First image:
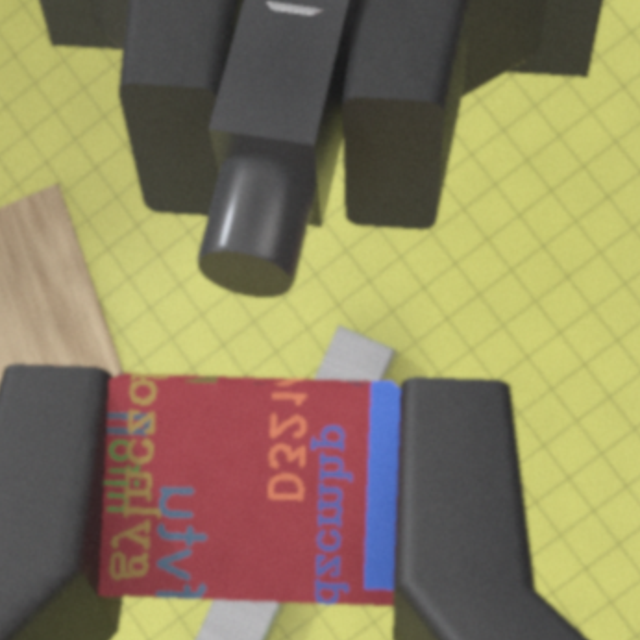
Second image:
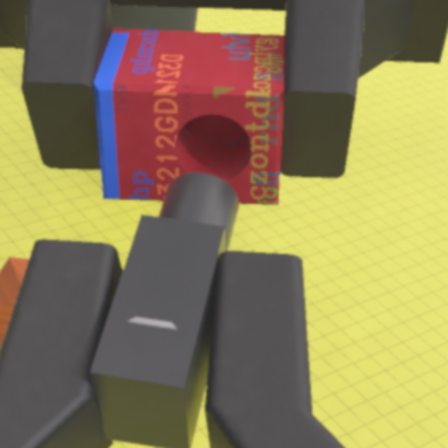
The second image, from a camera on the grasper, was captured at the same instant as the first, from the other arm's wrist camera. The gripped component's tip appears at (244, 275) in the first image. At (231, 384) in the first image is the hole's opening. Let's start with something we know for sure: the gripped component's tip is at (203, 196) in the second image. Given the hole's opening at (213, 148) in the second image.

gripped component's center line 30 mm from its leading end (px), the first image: (307, 26)
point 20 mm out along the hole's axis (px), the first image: (240, 178)
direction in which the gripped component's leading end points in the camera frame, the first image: [-0.19, 0.92, -0.36]
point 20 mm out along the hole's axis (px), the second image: (203, 226)
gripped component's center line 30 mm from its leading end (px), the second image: (149, 391)
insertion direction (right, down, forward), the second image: [0.02, -0.59, 0.81]
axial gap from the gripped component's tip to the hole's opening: 10.8 mm
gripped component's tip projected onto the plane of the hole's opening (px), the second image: (208, 156)
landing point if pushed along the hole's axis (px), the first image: (240, 385)
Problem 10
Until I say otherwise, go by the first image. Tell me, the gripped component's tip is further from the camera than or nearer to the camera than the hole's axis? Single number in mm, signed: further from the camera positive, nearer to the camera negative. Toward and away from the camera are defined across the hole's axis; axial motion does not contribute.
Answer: 1.1
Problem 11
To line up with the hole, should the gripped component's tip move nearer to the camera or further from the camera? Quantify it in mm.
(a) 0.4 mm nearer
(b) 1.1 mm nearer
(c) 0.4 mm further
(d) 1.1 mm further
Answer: b
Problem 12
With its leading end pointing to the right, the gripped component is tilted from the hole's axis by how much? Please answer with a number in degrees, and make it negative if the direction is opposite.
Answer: -11
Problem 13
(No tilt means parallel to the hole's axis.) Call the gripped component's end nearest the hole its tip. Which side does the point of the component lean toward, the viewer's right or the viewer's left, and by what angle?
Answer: The viewer's left, 11°
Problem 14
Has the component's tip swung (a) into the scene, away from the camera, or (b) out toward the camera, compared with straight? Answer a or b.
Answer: b
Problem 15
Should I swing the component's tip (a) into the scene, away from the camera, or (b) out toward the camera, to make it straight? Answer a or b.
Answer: a
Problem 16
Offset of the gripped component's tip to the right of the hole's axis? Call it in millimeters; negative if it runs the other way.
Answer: 0.8
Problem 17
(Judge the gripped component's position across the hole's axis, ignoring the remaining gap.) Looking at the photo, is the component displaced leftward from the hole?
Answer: No
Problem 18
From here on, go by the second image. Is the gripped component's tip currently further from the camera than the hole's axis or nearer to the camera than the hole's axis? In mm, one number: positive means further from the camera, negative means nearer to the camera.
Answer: 1.3
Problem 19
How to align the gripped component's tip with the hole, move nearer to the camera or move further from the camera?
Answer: nearer
